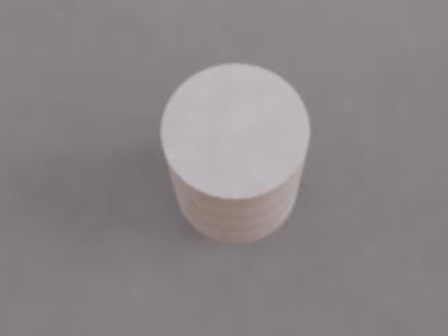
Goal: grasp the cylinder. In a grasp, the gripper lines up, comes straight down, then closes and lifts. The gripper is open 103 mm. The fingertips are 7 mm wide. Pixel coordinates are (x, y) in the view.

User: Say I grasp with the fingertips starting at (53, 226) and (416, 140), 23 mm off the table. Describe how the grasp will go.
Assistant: It's held firmly, and lifts cleanly.
